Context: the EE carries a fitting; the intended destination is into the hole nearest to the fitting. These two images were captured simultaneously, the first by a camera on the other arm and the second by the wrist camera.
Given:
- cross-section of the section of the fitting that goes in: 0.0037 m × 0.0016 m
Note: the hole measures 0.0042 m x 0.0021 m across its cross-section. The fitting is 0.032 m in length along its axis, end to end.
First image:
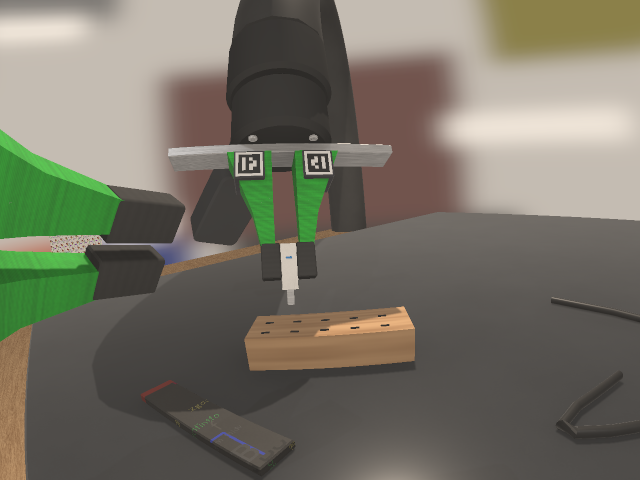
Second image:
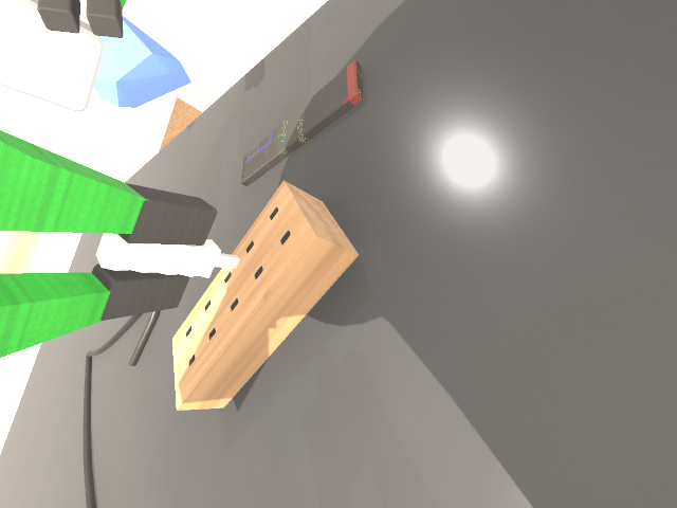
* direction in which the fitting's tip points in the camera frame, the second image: [0.60, 0.14, 0.79]
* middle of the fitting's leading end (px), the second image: (237, 262)
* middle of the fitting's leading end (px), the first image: (291, 304)
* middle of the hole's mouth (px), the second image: (258, 272)
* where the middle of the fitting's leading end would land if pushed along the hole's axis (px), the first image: (293, 320)
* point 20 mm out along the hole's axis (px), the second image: (195, 254)
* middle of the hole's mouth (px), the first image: (297, 321)
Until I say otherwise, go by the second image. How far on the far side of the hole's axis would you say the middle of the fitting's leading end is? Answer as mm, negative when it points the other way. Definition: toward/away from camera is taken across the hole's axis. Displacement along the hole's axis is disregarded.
-2.7
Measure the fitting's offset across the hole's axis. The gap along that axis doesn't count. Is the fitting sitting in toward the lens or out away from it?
in
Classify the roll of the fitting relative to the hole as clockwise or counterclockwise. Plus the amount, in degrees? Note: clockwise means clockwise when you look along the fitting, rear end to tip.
Can't tell exactly from this view: somewhere between 6° counterclockwise and 45° counterclockwise. I'd look again from closer, or from another side.
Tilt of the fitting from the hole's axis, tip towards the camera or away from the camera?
away
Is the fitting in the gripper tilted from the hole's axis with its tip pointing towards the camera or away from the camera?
away
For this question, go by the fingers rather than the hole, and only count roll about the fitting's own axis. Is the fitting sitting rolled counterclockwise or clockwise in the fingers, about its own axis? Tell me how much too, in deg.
Unclear from this view: probably between 12° clockwise and 27° counterclockwise. I'd look again from closer, or from another side.
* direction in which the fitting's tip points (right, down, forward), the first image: [0.06, 1.00, -0.02]
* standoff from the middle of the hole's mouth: 9.2 mm
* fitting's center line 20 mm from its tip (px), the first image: (288, 267)
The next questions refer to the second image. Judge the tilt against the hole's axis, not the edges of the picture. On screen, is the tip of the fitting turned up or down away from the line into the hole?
up
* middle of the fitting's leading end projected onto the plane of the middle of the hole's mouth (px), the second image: (264, 270)
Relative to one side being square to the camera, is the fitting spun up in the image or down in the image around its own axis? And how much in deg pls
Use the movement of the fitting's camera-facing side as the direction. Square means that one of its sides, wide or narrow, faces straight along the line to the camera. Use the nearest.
Can't tell exactly from this view: somewhere between 12° down and 51° down. A closer look or another angle would help.
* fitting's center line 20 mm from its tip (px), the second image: (165, 252)
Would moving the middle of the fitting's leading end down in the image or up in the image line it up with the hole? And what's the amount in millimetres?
1.1 mm down
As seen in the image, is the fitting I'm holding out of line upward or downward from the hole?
upward
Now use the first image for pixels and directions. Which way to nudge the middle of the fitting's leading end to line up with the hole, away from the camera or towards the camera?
towards
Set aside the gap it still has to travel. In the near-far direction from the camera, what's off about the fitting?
It's too far from the camera.
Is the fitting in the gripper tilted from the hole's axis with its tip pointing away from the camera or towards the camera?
towards
